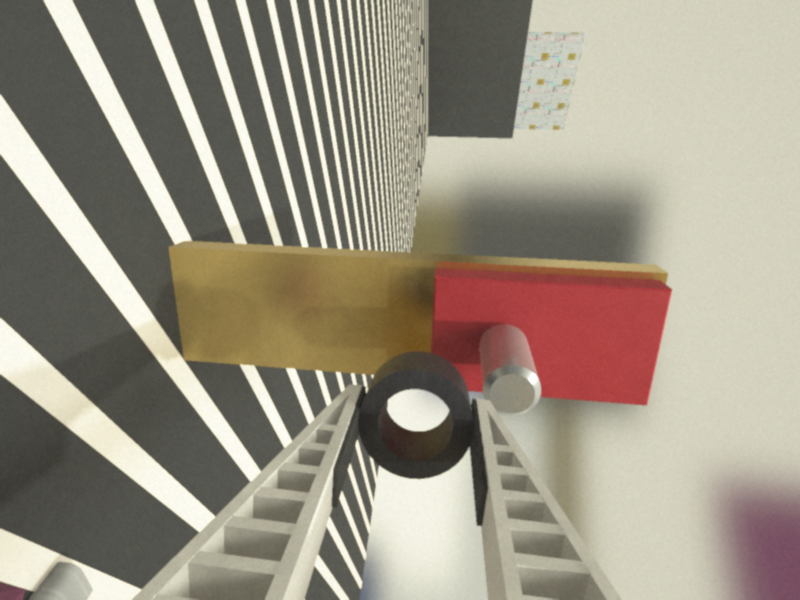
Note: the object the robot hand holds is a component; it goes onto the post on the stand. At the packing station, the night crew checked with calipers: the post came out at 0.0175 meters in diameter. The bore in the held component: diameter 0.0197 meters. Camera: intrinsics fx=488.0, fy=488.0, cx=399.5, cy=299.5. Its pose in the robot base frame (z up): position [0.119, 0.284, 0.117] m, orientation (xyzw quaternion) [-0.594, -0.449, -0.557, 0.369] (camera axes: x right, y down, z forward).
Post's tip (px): (512, 394)
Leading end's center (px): (418, 400)
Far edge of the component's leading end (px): (419, 447)
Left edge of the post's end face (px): (489, 393)
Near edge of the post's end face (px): (512, 374)
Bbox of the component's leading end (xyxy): [367, 351, 469, 447]
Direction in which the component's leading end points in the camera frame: [0.07, -0.15, 0.99]
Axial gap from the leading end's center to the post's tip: 5.4 mm
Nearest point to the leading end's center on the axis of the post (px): (514, 403)
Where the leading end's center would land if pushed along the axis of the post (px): (419, 391)
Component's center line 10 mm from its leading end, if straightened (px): (414, 418)

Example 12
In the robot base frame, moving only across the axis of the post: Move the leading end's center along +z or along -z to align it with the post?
+z

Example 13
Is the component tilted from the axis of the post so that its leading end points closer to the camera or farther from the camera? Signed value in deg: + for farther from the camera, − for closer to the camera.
+10.1

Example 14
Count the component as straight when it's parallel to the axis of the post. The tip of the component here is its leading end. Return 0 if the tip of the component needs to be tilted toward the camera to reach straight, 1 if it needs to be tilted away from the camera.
0

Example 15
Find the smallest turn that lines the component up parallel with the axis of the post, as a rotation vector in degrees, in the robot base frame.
[3, 0, 10]

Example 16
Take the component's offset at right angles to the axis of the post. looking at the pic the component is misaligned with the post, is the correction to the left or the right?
to the right

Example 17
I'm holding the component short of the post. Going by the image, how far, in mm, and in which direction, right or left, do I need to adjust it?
28.2 mm, right

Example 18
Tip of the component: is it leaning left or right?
Left.

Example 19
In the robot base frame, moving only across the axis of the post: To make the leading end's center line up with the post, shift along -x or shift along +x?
-x

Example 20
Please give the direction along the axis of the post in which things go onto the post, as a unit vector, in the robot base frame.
[0.00, 1.00, 0.00]

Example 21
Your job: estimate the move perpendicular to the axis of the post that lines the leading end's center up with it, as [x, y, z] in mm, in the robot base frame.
[-1.6, 0.0, 28.1]
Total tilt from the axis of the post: 10.6 degrees
